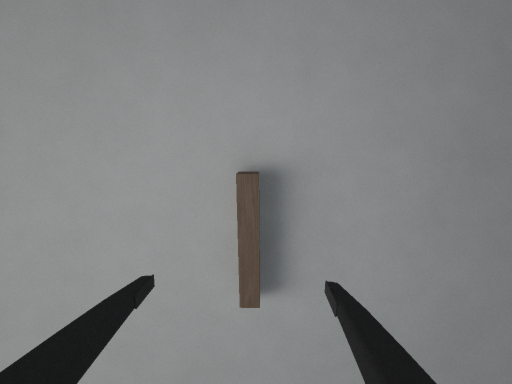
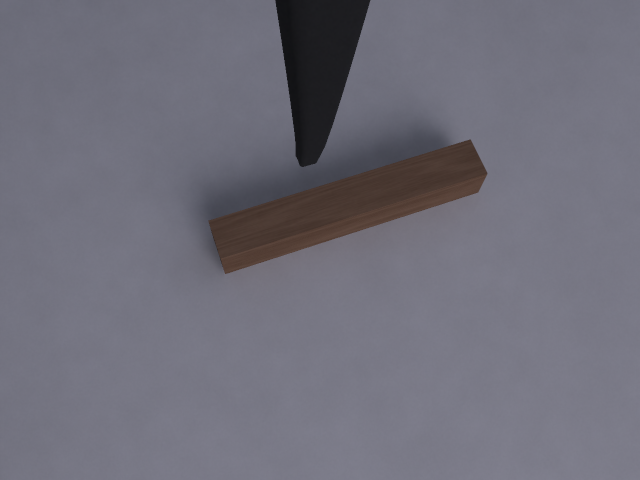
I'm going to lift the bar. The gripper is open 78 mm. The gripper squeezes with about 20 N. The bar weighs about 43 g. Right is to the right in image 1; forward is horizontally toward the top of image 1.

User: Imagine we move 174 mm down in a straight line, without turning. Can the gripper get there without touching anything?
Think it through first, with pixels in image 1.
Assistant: Path of the gripper's tip: (238, 283) to (254, 199)
Height above the table: 146 mm to -28 mm
After 147 mm, a finger hits the table at (289, 203).
Answer: No.
